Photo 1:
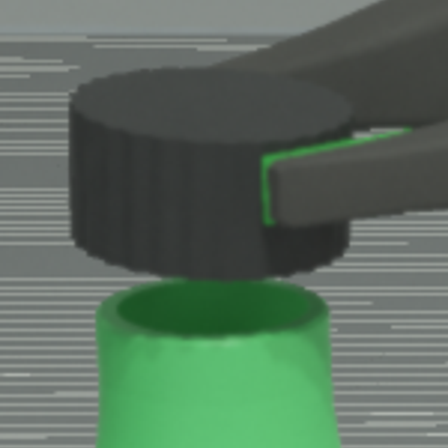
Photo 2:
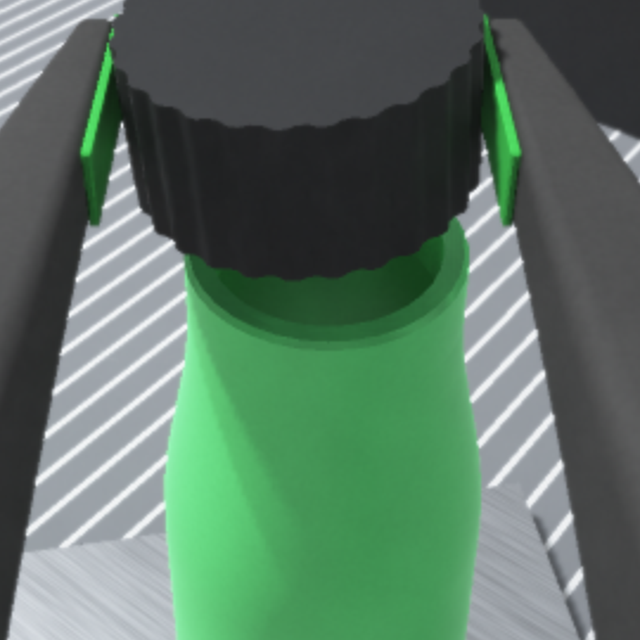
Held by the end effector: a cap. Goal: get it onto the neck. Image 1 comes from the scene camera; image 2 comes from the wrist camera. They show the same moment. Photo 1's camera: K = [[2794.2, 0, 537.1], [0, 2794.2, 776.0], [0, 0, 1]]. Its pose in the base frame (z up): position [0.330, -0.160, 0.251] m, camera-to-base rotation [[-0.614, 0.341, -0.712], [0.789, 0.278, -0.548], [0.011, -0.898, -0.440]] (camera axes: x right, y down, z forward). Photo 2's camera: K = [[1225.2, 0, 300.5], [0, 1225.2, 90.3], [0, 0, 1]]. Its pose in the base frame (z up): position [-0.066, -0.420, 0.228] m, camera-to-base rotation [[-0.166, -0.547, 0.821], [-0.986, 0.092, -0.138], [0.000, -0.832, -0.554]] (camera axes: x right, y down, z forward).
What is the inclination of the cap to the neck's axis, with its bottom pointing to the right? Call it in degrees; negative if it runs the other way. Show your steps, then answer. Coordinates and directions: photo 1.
Bottom at (210, 237)
10 mm back along its center line: (211, 169)
If it were straight, that would be at (207, 168)
The difference has a component of 3.8 px to the right
At about 7.07 px/mm, that's 3.8 / 7.07 = 0.5 mm
Its back end leans asin(0.5 / 10) = 3° that way, so its bottom points to the left
Answer: -3

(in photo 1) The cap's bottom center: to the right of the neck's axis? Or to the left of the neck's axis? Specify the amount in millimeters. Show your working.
Bottom at (210, 237), neck at (212, 306)
Gap along the axis ≈ 11.1 mm
Pushed straight on, it lands at (213, 312)
Its miss has a component of 1.0 px to the right
Scale that way ≈ 6.89 px/mm
Offset = 1.0 / 6.89 = 0.1 mm
Answer: 0.1 mm right

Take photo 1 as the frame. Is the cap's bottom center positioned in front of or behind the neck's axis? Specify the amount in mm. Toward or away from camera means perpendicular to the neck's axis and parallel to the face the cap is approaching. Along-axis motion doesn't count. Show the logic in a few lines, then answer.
Photo 1: bottom at (210, 237), neck at (212, 306)
Photo 2: bottom at (307, 160), neck at (326, 242)
Let g be the gap along the axis, d the offset away from photo 1's camera, and s the offset to the right in photo 1
s ≈ 0.1 mm
In photo 1 it looks 9.9 mm out along the axis: 0.96 g + 0.28 d = 9.9
In photo 2 it looks -2.4 mm across the axis (right is positive): 0.83 d - 0.56 s = -2.4
Solving: g = 11.1 mm, d = -2.8 mm
Answer: 2.8 mm in front

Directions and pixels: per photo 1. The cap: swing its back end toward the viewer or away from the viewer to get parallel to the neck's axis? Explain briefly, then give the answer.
Bottom at (210, 237)
10 mm back along its center line: (211, 169)
If it were straight, that would be at (207, 168)
The difference has a component of 0.7 px toward the viewer
At about 1.72 px/mm, that's 0.7 / 1.72 = 0.4 mm
Its back end leans asin(0.4 / 10) = 2° that way, so its bottom points away from the viewer
Answer: away

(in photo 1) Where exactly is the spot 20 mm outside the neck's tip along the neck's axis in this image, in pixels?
(206, 171)

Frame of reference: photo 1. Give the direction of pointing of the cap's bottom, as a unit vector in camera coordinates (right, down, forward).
[-0.07, 0.88, 0.47]

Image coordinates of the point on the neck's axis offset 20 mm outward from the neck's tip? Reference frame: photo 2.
(328, 104)

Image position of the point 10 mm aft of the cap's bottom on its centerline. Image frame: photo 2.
(301, 89)

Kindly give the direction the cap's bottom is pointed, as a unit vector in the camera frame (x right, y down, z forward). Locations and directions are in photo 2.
[0.07, 0.82, 0.57]

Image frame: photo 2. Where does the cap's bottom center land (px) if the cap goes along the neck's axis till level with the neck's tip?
(306, 234)

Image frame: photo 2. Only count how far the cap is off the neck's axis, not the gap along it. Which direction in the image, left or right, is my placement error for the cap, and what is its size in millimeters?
Left, 2.4 mm

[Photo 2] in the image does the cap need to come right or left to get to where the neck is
right
